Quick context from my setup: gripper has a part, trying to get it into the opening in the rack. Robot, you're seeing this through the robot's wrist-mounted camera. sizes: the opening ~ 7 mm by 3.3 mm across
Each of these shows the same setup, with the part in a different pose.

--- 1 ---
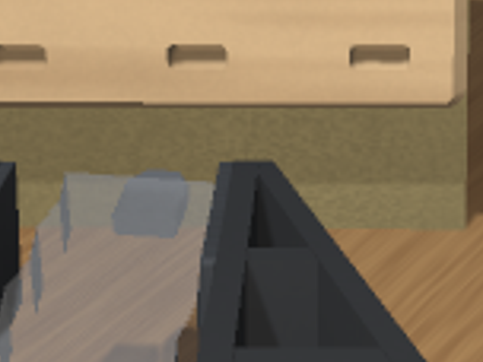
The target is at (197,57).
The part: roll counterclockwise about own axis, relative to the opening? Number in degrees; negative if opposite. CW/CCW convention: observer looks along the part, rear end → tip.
-1.6

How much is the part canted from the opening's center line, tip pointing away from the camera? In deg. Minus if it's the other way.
-2.6

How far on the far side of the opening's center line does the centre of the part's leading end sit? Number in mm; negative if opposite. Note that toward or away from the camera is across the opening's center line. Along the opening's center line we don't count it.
2

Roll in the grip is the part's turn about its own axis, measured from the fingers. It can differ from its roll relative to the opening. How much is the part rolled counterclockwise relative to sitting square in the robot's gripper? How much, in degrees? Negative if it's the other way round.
0.2

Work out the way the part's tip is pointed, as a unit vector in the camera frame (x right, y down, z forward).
[0.13, -0.41, 0.90]

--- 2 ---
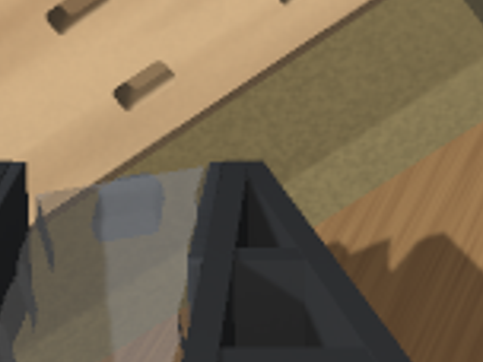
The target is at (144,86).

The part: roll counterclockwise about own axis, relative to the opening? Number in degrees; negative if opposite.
-25.4

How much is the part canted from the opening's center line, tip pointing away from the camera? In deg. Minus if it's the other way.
0.1

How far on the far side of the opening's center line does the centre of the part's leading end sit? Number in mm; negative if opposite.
5

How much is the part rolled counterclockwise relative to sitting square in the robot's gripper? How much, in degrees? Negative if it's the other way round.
10.7

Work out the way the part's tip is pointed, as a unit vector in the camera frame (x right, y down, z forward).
[0.00, -0.37, 0.93]

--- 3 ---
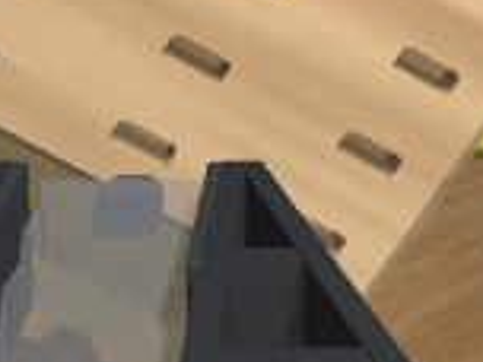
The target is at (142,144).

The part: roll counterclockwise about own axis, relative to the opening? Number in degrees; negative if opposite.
31.8

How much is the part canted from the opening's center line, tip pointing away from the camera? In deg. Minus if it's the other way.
-4.0

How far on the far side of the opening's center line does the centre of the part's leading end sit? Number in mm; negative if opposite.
1

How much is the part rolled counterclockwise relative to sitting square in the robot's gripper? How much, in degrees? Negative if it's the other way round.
0.0

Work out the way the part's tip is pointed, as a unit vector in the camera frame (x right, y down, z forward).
[0.00, -0.37, 0.93]

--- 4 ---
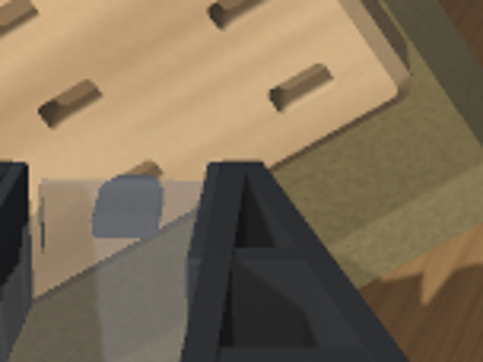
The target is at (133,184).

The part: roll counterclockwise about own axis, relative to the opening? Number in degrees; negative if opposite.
-33.2

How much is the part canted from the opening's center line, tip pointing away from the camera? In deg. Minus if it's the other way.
0.0

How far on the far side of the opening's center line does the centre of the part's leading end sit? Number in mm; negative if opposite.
-4

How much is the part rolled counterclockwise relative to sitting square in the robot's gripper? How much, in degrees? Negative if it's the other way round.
-0.8

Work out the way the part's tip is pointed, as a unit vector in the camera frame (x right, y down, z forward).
[0.00, -0.37, 0.93]

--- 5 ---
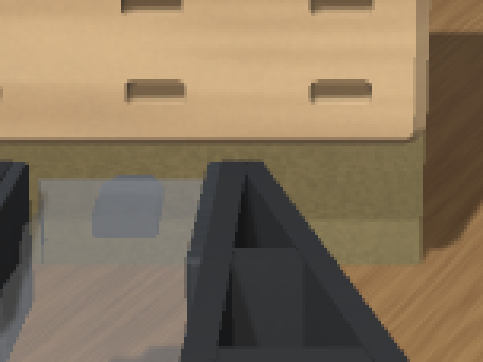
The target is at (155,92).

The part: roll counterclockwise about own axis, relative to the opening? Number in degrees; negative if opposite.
0.0

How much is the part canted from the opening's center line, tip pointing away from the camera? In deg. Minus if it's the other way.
0.0

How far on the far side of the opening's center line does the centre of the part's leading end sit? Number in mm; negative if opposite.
0

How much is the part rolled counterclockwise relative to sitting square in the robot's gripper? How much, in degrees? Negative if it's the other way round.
0.0

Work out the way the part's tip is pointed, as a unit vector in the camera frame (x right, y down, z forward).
[0.00, -0.37, 0.93]

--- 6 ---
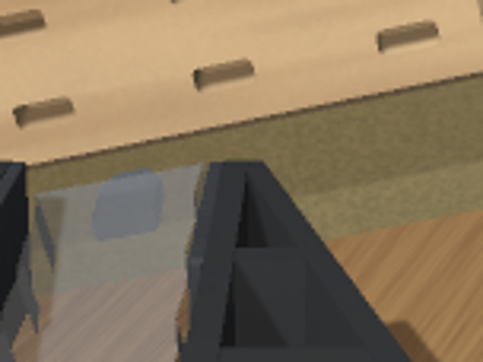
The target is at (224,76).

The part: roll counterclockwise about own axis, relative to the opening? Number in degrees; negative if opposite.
-1.0

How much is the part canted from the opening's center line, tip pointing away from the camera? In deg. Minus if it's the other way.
-2.5

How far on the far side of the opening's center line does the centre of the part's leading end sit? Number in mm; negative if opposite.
4

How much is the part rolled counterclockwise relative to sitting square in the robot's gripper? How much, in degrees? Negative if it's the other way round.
12.0

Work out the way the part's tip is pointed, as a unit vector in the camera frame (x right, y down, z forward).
[0.00, -0.41, 0.91]

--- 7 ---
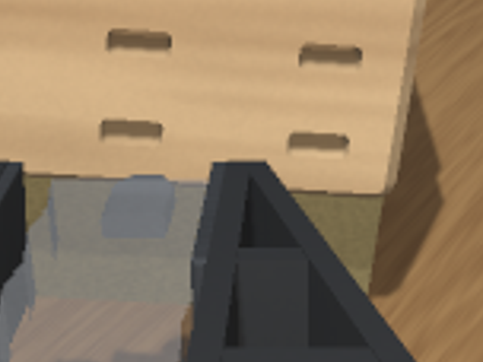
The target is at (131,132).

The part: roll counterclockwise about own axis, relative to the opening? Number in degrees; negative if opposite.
9.3

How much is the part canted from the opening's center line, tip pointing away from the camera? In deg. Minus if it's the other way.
0.3

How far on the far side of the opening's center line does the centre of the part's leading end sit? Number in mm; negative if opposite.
-3

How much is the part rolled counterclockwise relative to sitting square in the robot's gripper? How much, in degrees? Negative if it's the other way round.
2.2

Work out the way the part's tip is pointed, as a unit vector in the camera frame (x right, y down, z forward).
[0.06, -0.37, 0.93]
